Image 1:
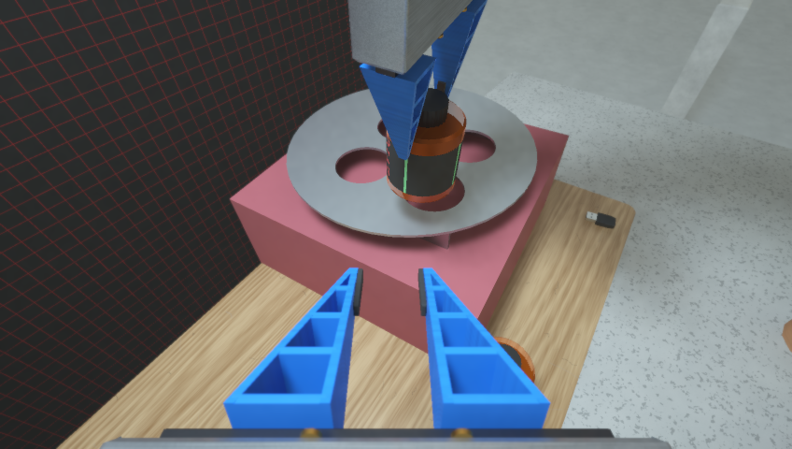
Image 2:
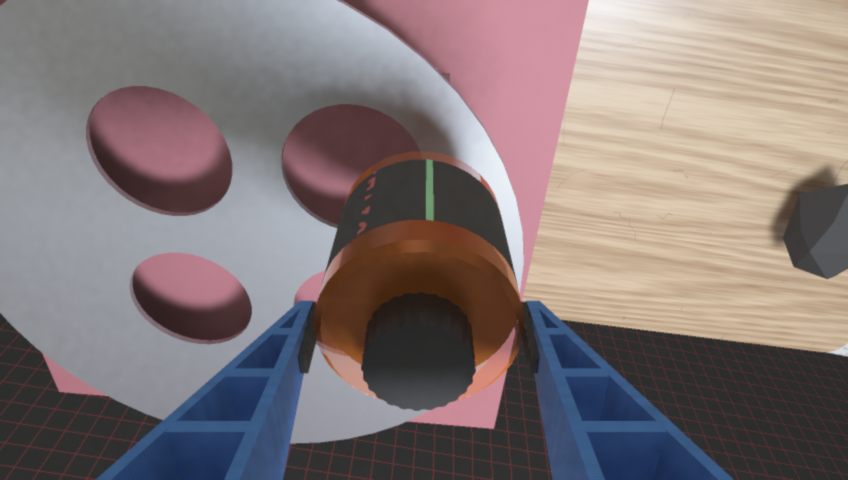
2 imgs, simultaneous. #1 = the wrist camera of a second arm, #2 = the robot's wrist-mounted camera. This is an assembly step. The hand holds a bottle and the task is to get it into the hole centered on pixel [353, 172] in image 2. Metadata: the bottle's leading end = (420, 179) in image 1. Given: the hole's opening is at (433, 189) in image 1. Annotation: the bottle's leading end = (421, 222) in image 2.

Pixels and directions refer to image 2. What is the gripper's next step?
Tilt the bottle's rear end 5° further from the camera, pivoting on its leading end. Move the bottle 27 mm to the left and 6 mm further from the camera. Then push it straight in.

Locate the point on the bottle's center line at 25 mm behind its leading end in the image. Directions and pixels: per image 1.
(422, 154)

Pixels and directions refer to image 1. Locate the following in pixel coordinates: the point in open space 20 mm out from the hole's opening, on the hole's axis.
(434, 171)

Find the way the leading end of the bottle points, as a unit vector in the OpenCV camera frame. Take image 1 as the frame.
[-0.02, 0.62, 0.79]

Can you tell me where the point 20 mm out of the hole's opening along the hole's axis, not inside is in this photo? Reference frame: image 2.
(344, 199)

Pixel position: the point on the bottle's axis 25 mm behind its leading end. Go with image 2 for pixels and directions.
(420, 263)

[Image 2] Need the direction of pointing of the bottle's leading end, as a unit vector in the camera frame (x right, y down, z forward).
[0.00, -0.50, 0.87]

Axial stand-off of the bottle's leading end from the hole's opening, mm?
34 mm

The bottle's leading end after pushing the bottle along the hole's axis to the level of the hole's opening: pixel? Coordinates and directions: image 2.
(426, 174)

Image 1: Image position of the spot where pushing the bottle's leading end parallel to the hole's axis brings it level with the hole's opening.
(420, 209)
